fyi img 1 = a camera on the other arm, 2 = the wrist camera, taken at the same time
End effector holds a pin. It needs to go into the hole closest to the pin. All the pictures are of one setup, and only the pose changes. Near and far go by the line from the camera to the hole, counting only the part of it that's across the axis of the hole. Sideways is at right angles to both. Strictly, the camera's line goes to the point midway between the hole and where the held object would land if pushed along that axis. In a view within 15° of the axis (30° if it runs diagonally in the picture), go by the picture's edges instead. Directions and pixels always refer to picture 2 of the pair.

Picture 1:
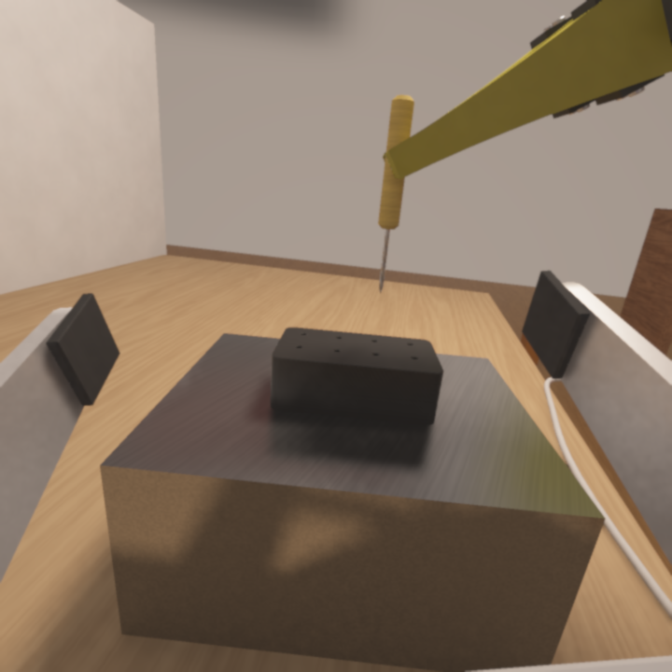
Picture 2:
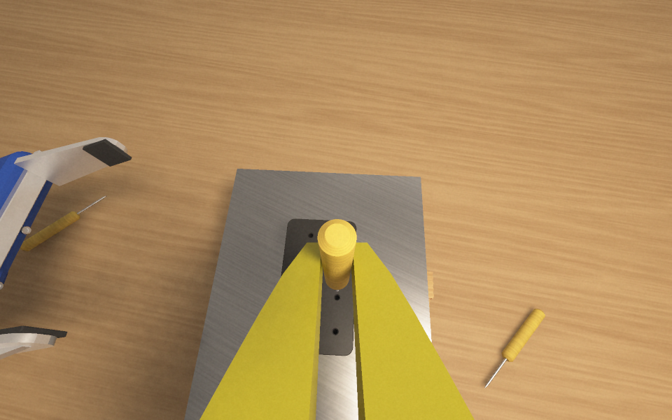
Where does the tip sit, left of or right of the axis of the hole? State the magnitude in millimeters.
0.0 mm
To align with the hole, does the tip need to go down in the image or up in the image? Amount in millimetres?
0.0 mm
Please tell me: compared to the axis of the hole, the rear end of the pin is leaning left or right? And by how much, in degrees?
0.0°
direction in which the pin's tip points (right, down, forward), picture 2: [0.00, 0.40, 0.92]

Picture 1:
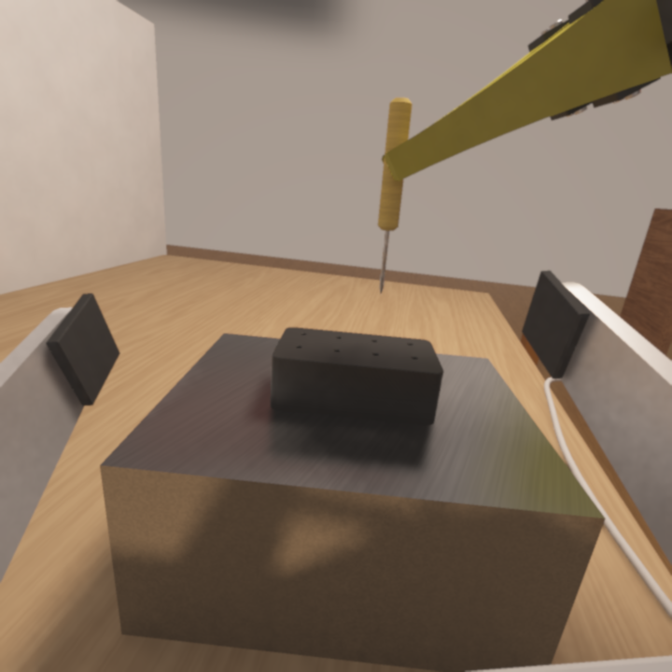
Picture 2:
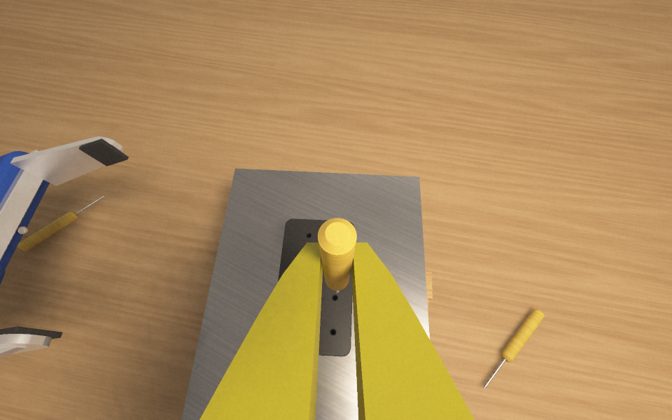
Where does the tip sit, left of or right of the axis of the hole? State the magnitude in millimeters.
1.2 mm right
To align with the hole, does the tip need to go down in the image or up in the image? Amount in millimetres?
0.5 mm up
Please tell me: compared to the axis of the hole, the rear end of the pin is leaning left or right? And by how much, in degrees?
0.1° right
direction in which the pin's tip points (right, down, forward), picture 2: [0.00, 0.41, 0.91]

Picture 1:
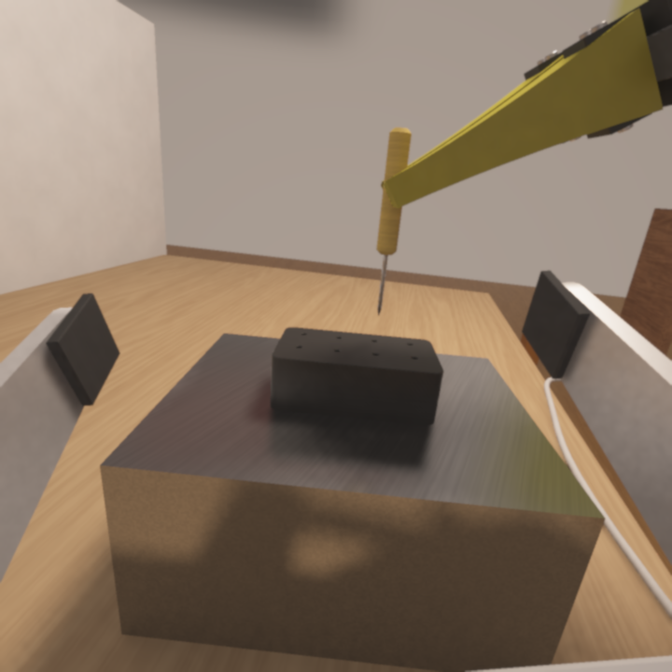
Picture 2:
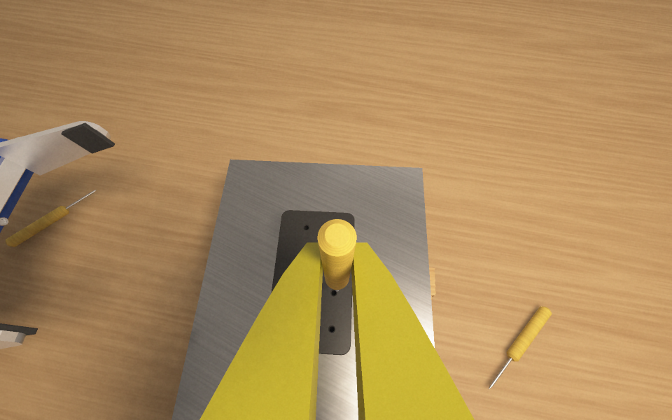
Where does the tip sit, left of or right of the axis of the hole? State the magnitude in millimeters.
1.9 mm right
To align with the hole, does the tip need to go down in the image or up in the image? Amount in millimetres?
0.8 mm up
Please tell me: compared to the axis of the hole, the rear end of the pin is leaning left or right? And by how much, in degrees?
0.0°
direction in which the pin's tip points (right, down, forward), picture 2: [0.00, 0.40, 0.92]

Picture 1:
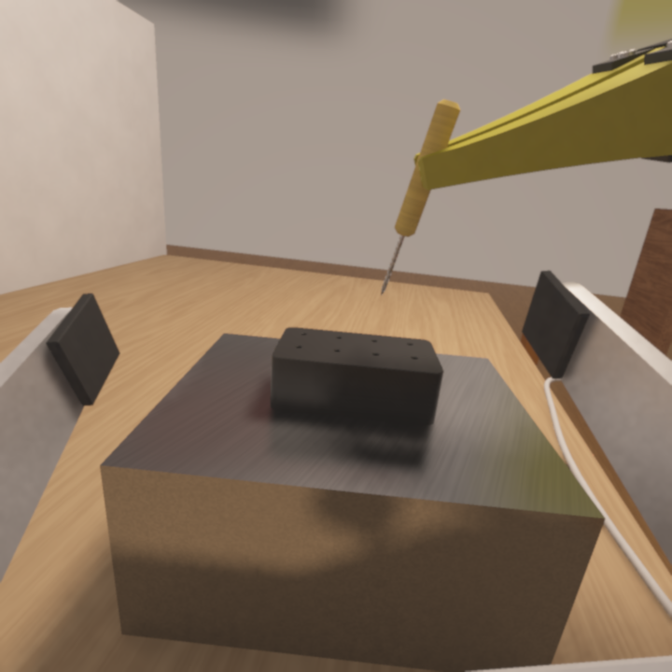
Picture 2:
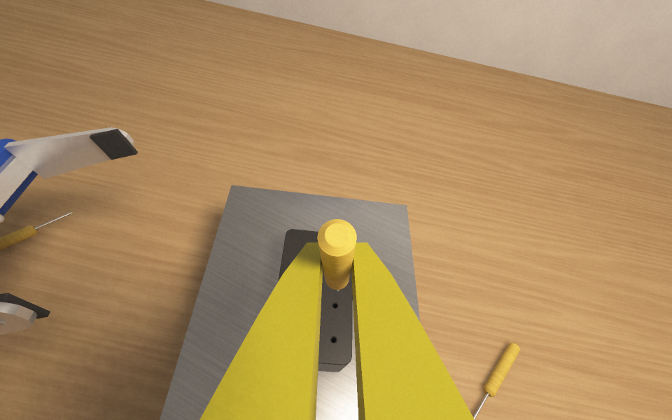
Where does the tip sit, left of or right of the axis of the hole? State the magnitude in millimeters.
2.1 mm left
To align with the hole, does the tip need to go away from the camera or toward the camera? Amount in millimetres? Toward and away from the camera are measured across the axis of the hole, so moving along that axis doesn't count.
1.2 mm away
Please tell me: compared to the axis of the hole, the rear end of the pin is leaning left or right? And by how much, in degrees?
3.0° left
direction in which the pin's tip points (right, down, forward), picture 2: [0.00, 0.40, 0.92]

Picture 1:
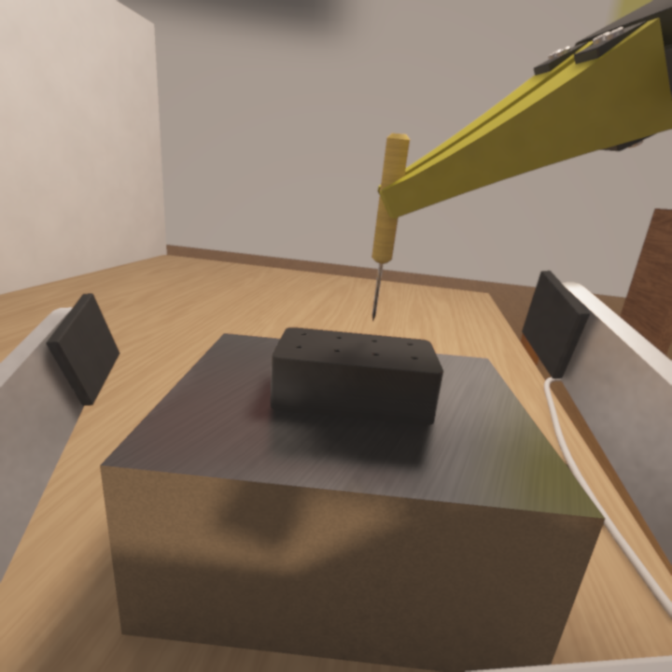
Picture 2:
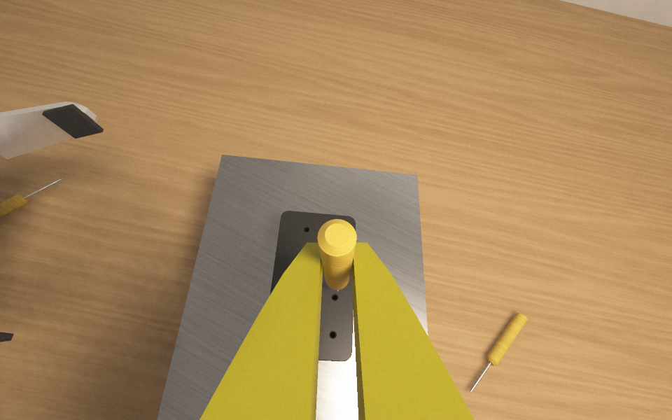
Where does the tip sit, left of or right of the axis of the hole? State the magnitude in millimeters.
0.0 mm
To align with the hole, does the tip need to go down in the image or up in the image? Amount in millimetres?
2.0 mm down
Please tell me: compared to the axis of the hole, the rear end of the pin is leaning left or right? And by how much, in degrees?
6.4° left
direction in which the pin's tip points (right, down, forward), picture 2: [0.00, 0.40, 0.92]

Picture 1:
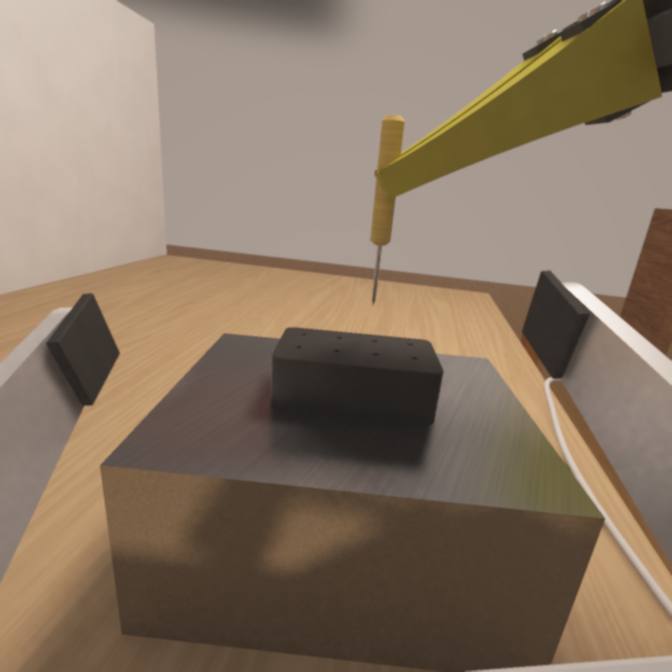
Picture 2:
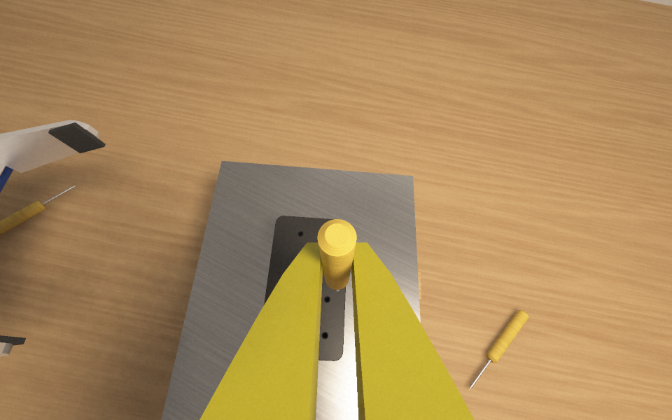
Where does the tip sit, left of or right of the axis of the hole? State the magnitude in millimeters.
4.5 mm right
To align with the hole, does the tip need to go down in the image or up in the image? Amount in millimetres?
2.4 mm down
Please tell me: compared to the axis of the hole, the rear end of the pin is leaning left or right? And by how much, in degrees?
3.7° left
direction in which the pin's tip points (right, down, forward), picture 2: [0.00, 0.40, 0.92]
